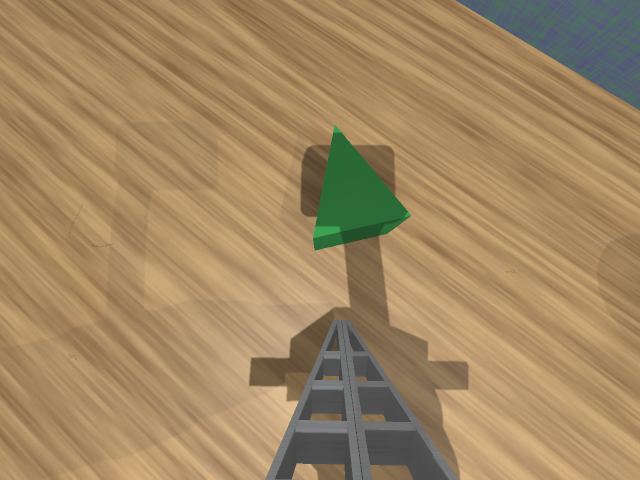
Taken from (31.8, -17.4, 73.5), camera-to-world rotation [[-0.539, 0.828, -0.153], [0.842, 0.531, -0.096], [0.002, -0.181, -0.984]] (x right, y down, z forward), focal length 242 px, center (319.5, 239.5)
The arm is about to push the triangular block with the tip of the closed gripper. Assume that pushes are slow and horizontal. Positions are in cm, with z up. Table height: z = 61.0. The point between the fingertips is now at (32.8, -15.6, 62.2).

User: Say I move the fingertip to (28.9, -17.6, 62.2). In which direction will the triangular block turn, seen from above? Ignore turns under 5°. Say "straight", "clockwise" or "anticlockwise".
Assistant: straight

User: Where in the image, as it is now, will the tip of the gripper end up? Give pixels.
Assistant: (349, 230)

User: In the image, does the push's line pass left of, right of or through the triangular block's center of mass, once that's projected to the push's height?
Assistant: Through it

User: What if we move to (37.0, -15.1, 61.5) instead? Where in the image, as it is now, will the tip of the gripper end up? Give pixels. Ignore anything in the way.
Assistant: (300, 411)

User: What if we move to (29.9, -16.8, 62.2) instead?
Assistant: (352, 257)
